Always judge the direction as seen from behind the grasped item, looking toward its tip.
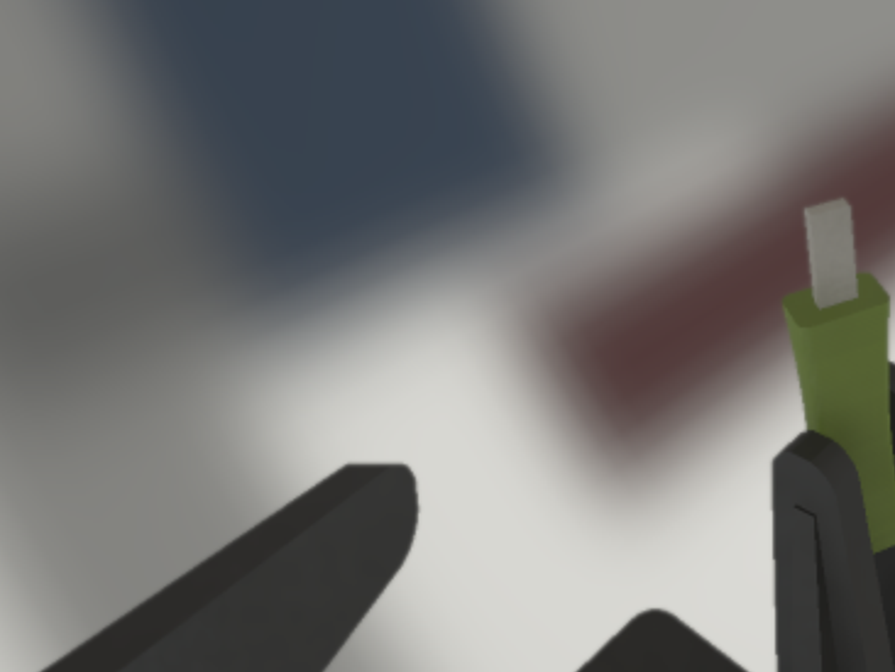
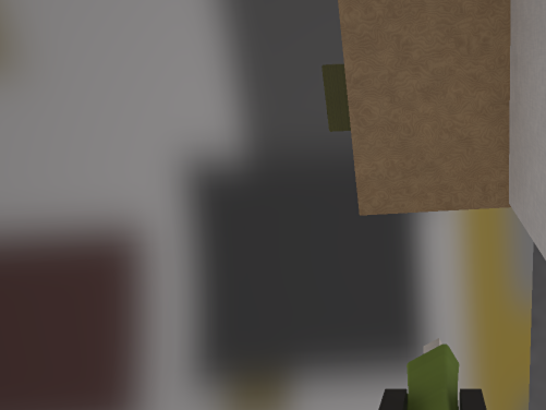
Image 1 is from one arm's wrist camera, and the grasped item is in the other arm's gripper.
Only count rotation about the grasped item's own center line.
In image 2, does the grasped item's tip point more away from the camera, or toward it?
away
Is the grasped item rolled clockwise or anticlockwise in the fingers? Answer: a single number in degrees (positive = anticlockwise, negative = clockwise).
30
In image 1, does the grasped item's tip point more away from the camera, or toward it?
toward
